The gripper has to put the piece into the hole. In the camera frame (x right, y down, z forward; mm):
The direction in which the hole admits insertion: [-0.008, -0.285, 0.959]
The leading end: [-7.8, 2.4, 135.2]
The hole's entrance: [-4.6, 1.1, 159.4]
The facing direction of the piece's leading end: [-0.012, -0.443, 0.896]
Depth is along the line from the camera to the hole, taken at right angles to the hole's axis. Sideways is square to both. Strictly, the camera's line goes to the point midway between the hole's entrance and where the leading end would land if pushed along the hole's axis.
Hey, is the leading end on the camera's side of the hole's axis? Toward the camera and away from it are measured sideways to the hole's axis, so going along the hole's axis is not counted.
Yes
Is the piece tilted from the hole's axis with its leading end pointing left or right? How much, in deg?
Left, 1°
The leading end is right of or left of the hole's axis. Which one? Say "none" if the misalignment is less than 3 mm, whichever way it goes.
Left
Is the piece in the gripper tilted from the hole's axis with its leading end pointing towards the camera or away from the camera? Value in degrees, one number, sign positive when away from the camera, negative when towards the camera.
-10
